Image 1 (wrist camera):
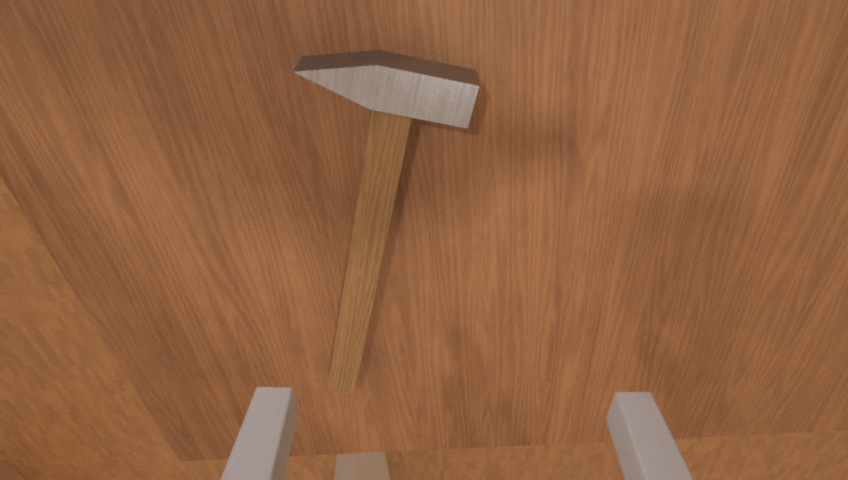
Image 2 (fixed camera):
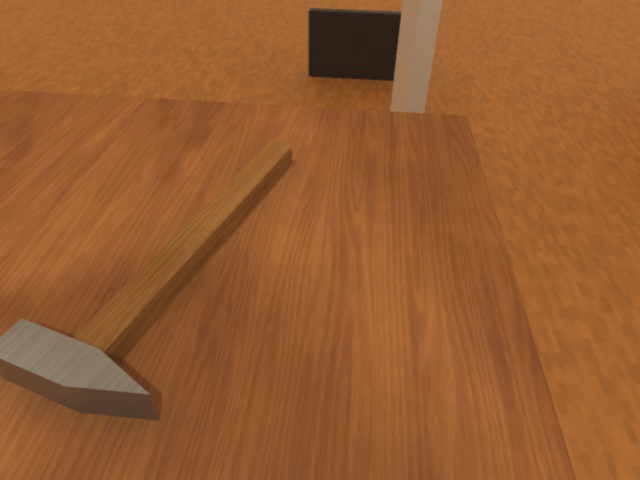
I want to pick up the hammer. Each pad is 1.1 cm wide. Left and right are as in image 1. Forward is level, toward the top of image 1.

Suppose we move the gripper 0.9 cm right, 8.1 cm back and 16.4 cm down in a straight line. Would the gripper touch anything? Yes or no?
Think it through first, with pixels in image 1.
Path of the gripper's tip: [453, 404] to [451, 252]
Height above the table: 16.9 cm to 0.5 cm
After 17.1 cm, a finger hits the hammer at [380, 248].
Answer: Yes
